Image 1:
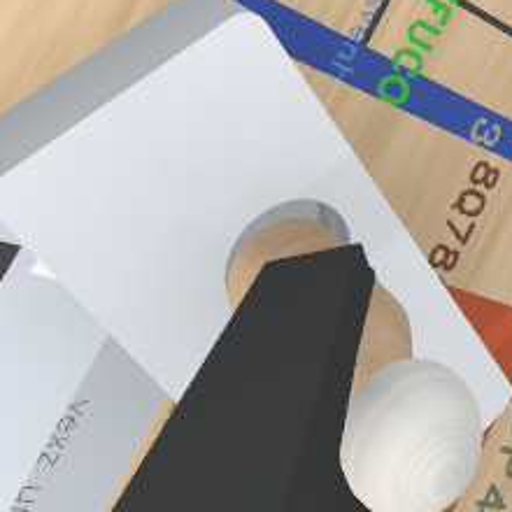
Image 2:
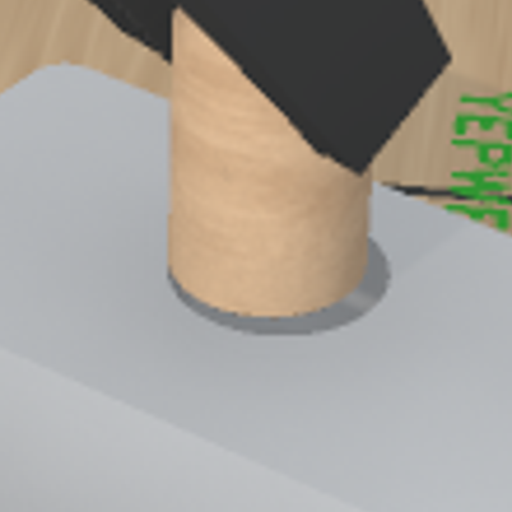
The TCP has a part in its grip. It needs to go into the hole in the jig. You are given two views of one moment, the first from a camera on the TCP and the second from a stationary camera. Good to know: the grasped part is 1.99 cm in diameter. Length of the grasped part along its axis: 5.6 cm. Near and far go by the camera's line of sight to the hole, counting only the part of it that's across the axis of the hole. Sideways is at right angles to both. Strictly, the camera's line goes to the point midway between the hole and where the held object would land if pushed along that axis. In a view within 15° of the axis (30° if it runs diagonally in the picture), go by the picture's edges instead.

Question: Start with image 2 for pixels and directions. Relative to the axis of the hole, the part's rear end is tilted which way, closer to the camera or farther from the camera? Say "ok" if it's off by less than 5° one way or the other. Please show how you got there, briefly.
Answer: If it were straight, the part would be seen about 55° from end-on
It's seen about 55° from end-on
Its rear end leans 55 - 55 = 0°
Final answer: ok
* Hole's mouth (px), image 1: (290, 261)
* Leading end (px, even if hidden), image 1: (284, 273)
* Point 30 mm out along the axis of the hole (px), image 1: (362, 350)
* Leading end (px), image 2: (267, 261)
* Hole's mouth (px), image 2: (279, 269)
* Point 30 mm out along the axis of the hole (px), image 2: (290, 13)
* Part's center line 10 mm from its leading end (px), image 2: (270, 178)
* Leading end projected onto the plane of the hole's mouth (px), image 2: (266, 277)
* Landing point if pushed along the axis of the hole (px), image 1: (281, 268)

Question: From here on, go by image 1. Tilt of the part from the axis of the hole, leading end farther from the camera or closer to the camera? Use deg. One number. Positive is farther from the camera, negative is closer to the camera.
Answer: 0

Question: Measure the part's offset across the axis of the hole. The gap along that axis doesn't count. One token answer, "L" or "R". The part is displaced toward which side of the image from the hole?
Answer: L
